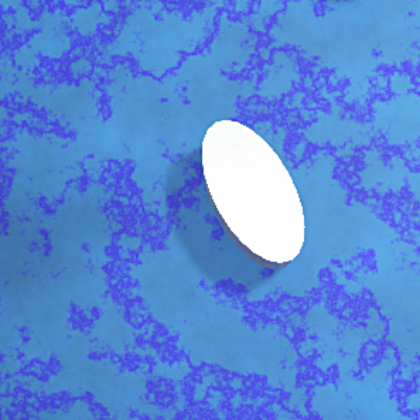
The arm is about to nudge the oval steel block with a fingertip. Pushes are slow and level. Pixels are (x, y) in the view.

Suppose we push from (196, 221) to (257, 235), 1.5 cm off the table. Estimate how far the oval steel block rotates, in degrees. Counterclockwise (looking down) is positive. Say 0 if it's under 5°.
32

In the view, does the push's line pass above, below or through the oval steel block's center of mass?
Below it

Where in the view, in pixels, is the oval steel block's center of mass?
(251, 197)

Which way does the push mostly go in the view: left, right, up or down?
right
